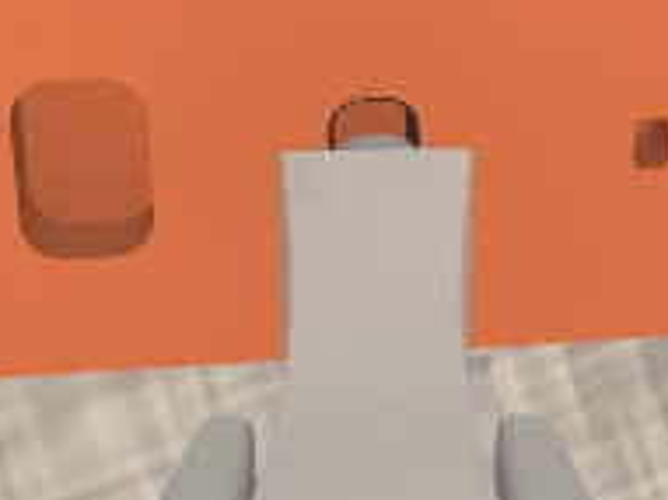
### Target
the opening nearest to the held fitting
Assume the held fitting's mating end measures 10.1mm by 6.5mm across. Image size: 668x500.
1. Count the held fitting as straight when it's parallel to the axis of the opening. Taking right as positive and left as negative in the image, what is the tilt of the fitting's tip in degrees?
5°

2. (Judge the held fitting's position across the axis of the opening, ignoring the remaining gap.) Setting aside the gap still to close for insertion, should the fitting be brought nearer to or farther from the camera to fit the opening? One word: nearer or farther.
farther

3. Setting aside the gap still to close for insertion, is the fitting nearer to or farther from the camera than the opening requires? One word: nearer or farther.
nearer

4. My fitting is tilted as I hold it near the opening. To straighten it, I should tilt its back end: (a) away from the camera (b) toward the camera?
a

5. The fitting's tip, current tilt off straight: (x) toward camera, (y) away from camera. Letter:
y
